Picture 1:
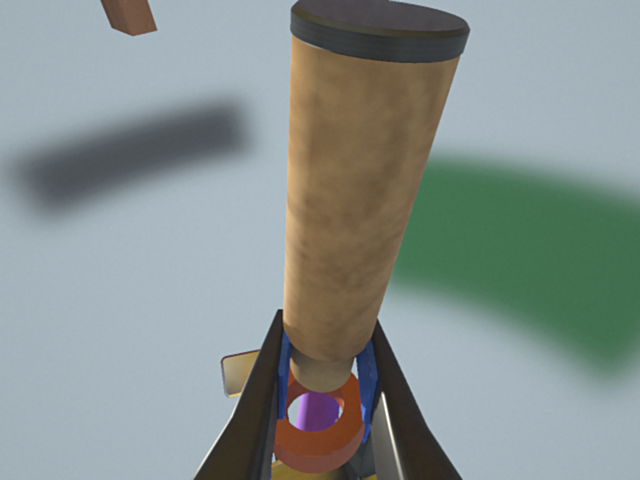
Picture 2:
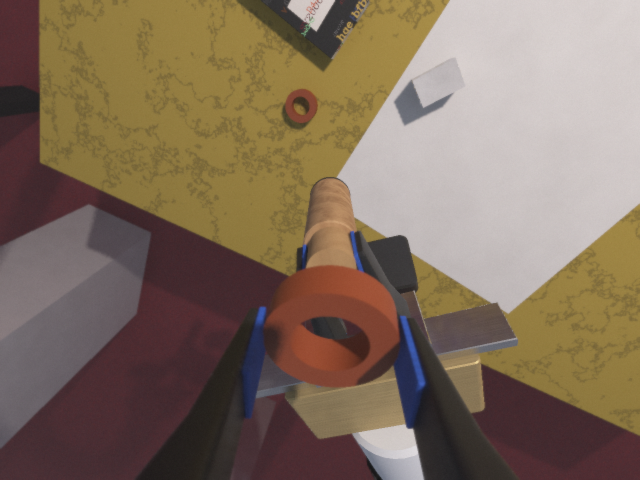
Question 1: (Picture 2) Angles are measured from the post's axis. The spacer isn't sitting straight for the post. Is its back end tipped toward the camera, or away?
Away
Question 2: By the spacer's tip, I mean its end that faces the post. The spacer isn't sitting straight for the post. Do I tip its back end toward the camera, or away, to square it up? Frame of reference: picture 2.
Toward
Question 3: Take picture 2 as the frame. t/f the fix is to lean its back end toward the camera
true
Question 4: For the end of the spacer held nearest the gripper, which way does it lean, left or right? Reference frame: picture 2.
left
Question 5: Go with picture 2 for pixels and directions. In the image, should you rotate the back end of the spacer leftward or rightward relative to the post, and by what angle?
Rightward, 5°
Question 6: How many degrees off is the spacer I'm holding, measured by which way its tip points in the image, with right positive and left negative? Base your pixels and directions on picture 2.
5°
